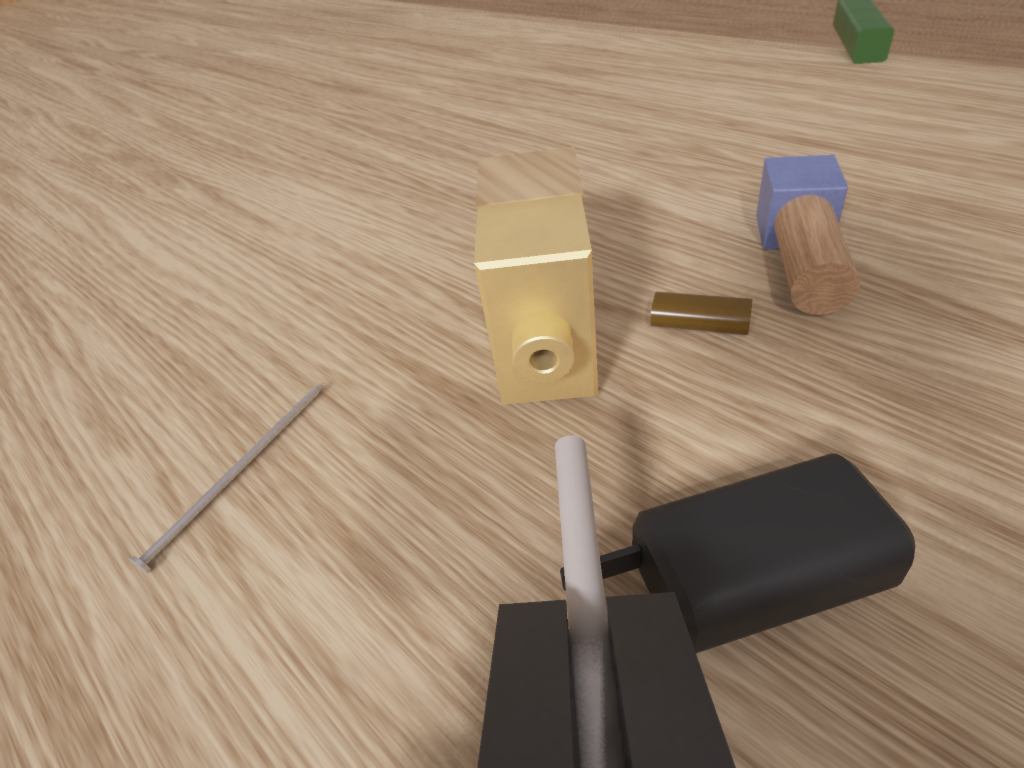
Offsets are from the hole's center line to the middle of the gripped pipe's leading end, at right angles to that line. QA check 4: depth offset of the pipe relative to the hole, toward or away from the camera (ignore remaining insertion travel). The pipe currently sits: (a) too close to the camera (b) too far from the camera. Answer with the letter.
a

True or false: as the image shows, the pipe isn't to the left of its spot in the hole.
True
